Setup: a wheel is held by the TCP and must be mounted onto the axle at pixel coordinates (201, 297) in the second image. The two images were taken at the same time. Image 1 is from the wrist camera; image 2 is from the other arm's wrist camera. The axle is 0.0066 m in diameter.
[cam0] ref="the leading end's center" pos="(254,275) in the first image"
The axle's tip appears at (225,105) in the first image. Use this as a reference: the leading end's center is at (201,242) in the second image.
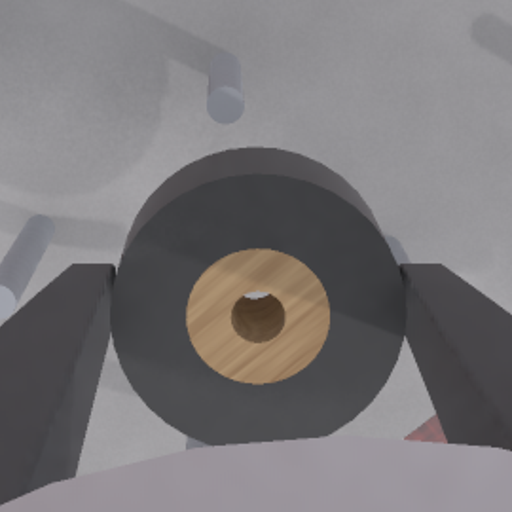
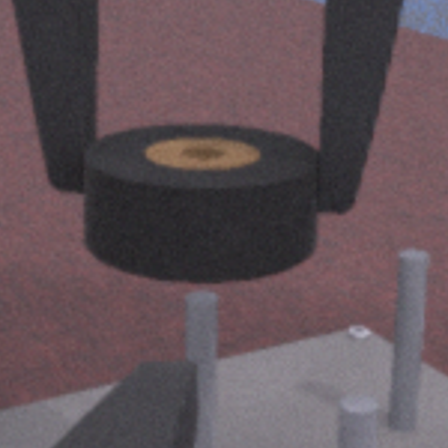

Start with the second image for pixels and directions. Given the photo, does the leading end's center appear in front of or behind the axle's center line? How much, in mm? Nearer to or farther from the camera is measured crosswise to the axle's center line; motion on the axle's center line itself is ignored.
In front, 24 mm

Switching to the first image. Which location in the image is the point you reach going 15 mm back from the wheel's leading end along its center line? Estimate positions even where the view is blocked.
(257,312)

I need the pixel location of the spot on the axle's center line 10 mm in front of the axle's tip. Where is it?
(225,117)

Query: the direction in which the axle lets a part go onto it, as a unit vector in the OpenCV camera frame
[0.00, -0.21, 0.98]

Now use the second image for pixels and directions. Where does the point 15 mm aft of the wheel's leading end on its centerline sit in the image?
(202,163)

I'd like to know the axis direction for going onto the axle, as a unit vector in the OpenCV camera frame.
[-0.04, 0.96, 0.29]

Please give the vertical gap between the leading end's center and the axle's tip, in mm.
20 mm

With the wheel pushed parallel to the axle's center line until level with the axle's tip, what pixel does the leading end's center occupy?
(199,345)

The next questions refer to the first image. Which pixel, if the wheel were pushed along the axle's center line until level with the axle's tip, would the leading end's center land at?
(251,234)

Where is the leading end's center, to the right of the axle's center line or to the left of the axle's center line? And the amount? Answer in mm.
Right, 5 mm

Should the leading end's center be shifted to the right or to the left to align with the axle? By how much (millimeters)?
Left, 5 mm
